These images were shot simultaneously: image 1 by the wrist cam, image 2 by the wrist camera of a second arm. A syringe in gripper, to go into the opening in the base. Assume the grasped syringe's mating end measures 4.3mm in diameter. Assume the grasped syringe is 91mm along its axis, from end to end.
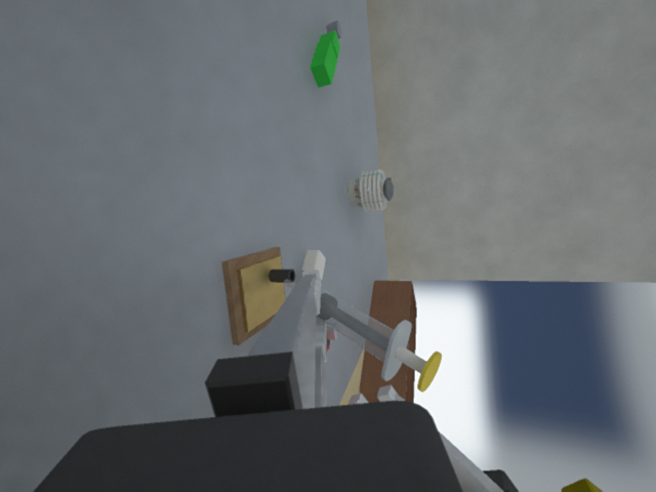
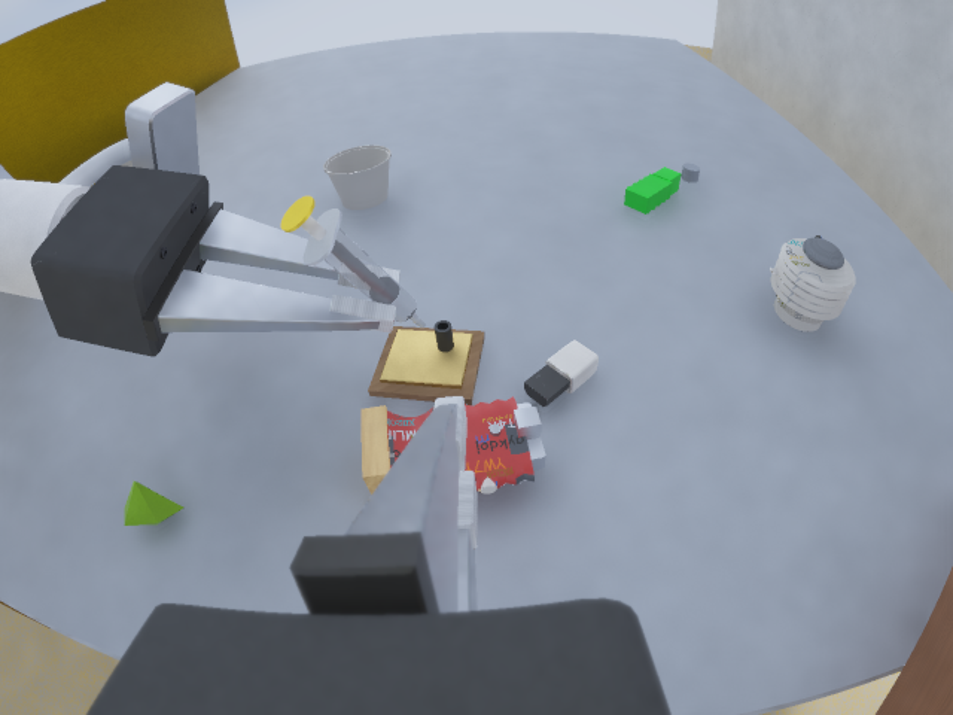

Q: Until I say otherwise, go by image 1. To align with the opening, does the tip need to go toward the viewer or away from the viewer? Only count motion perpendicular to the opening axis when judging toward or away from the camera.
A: Away
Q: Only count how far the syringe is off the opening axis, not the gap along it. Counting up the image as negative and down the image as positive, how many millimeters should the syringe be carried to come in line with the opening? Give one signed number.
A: -4 mm
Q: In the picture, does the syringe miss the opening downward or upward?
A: It misses downward in the picture.
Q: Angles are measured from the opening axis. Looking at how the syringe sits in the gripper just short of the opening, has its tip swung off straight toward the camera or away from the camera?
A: Its tip has swung 17° away from the camera.
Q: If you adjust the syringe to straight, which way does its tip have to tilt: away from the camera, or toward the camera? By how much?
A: Toward the camera, 17 degrees
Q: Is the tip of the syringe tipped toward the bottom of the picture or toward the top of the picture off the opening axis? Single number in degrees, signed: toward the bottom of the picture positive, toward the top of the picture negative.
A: -21
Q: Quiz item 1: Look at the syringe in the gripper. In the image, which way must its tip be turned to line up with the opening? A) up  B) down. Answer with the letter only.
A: B
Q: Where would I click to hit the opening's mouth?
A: x=292, y=275
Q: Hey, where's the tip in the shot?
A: x=285, y=282
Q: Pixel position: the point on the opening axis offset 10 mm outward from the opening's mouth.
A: x=306, y=276
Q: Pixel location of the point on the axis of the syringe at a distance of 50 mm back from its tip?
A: x=350, y=322
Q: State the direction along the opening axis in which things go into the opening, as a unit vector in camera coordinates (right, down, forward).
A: [-0.93, 0.03, 0.38]
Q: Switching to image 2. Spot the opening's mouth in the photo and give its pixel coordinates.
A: x=442, y=326
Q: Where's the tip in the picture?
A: x=423, y=325
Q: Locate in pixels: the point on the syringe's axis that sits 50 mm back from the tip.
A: x=361, y=270
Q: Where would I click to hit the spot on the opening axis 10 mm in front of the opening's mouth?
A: x=440, y=311
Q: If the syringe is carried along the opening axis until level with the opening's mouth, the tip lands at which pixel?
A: x=423, y=327
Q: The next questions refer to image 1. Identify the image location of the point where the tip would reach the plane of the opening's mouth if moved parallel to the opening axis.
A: x=284, y=282
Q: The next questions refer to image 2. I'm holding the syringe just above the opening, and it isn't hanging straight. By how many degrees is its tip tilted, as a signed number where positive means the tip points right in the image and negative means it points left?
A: 26°
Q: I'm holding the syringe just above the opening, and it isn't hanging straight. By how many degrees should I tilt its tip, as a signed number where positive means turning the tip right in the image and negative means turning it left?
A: -26°
